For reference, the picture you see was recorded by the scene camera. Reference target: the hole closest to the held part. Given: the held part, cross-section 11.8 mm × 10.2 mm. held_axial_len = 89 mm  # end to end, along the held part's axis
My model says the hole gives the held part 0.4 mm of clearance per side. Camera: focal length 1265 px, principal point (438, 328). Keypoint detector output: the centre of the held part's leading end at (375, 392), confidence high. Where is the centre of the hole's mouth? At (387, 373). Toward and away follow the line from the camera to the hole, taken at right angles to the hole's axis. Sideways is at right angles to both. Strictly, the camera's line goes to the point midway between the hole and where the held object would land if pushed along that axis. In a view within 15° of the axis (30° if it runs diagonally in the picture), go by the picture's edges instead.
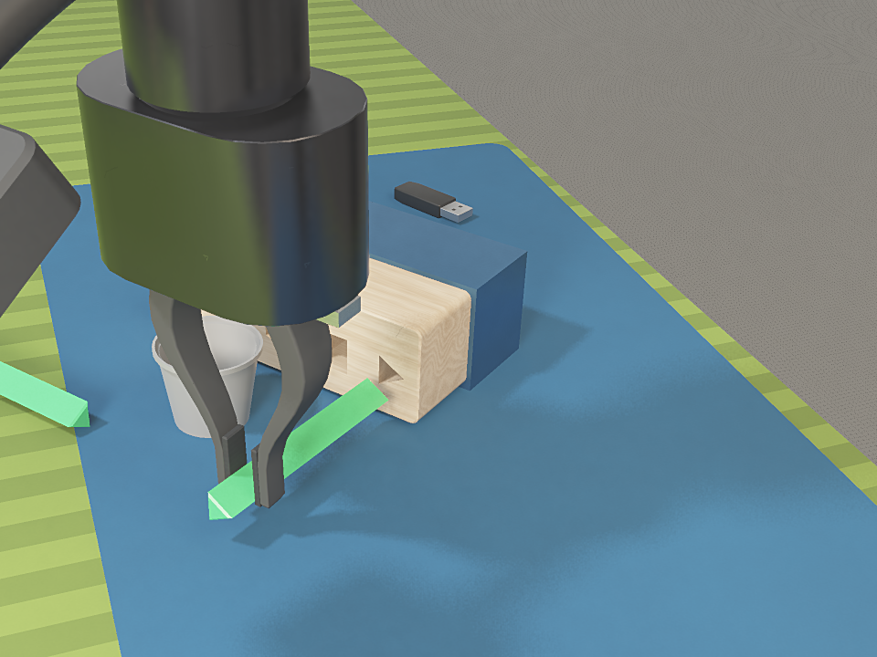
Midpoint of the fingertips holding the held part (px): (251, 492)
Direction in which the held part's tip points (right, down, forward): [0.56, -0.40, 0.73]
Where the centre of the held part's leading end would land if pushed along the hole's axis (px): (386, 384)

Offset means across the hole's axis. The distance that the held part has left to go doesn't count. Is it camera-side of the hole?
No.

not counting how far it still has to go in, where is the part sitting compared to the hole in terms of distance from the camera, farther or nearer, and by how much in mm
farther, 3.9 mm
